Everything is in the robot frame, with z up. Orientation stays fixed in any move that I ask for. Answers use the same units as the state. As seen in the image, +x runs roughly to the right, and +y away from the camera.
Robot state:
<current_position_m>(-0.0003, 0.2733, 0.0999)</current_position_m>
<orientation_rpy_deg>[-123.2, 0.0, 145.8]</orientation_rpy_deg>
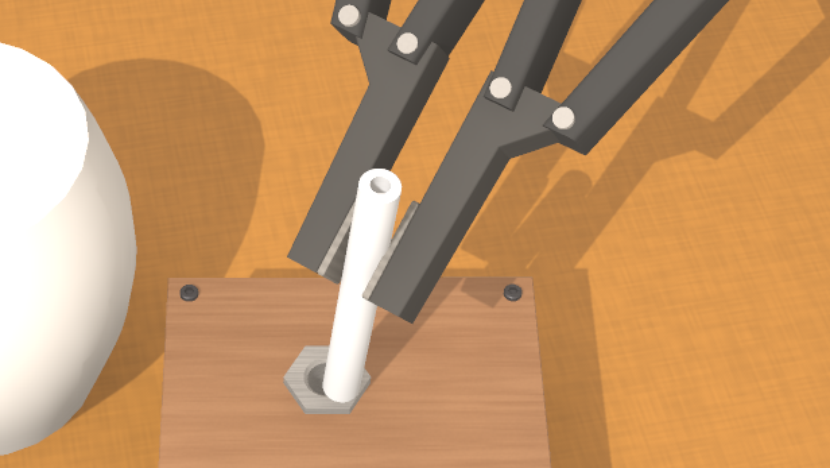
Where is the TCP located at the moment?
(-0.0003, 0.2733, 0.0999)
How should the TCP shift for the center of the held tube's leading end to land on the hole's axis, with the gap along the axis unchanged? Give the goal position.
(-0.0035, 0.2774, 0.0999)
